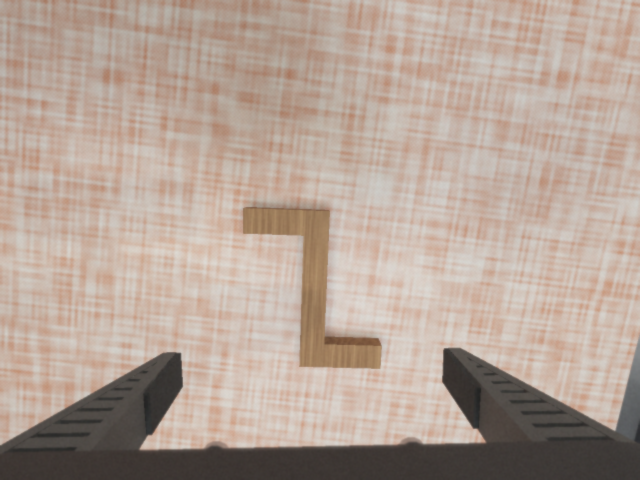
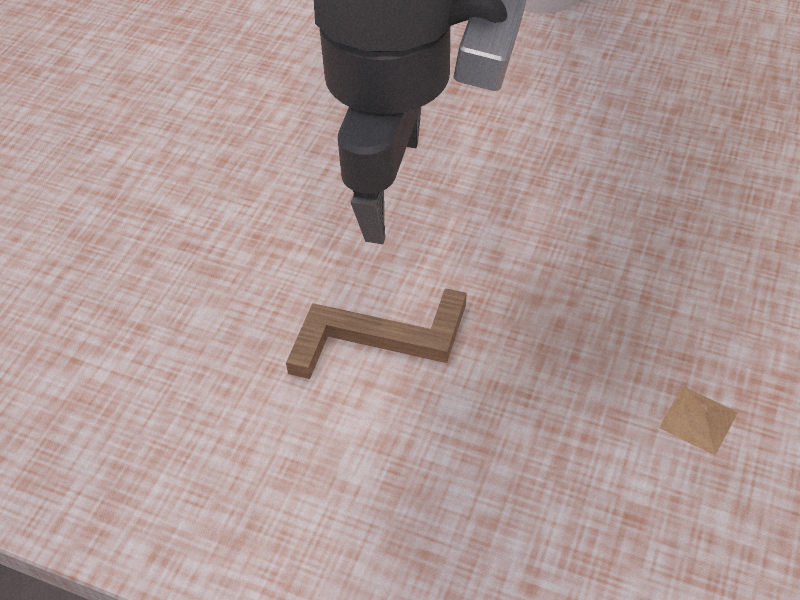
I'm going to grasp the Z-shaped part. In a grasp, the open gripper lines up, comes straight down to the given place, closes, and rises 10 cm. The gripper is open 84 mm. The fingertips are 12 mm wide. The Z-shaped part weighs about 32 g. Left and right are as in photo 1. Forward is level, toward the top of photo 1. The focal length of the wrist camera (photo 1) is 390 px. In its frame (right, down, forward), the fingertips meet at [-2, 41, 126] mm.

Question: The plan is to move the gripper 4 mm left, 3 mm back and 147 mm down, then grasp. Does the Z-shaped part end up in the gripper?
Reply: No

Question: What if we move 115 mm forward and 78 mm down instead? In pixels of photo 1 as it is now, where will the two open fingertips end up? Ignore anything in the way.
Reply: [224, 66] and [398, 66]

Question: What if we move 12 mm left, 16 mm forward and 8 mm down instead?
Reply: [152, 314] and [402, 311]

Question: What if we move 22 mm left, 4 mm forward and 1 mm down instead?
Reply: [114, 356] and [375, 351]

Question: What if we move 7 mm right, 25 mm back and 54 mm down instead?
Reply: [237, 365] and [416, 362]

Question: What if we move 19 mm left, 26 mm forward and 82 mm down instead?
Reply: [194, 247] and [356, 246]

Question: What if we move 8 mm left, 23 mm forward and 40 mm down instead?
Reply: [192, 272] and [394, 270]

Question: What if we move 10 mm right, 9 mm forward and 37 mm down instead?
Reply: [235, 306] and [437, 303]
